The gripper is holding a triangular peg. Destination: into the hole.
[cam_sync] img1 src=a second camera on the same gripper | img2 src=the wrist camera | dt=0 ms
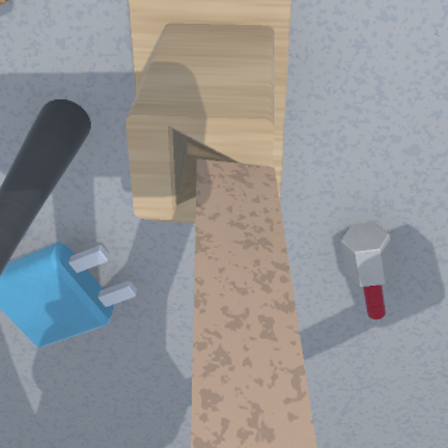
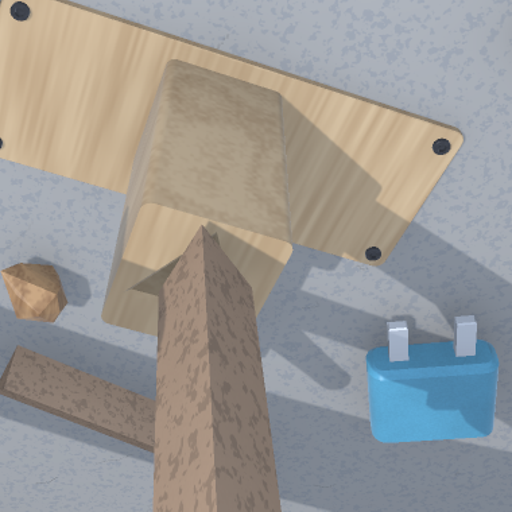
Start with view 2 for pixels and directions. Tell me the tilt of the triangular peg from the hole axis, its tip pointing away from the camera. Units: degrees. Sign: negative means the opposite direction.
4
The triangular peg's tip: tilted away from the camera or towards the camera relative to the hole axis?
Away
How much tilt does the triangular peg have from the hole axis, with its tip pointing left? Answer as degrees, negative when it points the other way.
4
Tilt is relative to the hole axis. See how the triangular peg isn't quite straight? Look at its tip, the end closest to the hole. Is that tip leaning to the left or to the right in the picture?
Left
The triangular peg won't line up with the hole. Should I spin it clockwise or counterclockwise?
Spin it 21° clockwise.
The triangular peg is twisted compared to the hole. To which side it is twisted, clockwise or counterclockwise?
Counterclockwise
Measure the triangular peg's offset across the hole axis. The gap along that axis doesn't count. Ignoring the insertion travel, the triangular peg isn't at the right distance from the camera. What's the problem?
It's too close to the camera.
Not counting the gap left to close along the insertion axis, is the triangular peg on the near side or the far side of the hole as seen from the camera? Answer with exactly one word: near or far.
near
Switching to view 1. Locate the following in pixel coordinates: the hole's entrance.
x=200, y=171
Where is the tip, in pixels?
x=232, y=180
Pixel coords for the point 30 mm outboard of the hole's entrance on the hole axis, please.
x=186, y=250
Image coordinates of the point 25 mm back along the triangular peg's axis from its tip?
x=236, y=251
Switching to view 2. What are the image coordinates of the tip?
x=204, y=268
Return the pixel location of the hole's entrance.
x=192, y=284
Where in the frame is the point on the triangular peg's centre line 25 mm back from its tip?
x=208, y=355
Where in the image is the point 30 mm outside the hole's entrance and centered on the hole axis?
x=183, y=397
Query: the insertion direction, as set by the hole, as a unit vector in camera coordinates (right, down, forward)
[0.05, -0.60, 0.80]
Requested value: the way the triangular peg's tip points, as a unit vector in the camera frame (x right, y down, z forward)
[-0.03, -0.54, 0.84]
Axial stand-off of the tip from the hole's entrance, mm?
3.5 mm
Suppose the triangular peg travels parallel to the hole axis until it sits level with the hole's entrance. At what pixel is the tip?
x=204, y=257
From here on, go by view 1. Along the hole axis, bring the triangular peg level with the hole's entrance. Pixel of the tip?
x=233, y=172
